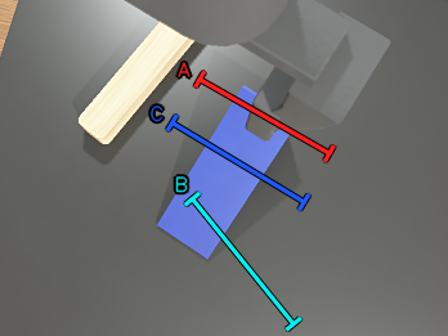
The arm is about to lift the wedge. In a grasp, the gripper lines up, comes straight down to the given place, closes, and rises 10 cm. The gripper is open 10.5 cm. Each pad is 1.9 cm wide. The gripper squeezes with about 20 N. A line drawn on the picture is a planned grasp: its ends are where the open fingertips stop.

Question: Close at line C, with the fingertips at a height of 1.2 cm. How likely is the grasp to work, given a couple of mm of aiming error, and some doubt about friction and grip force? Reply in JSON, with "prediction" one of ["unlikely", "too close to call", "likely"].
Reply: {"prediction": "likely"}
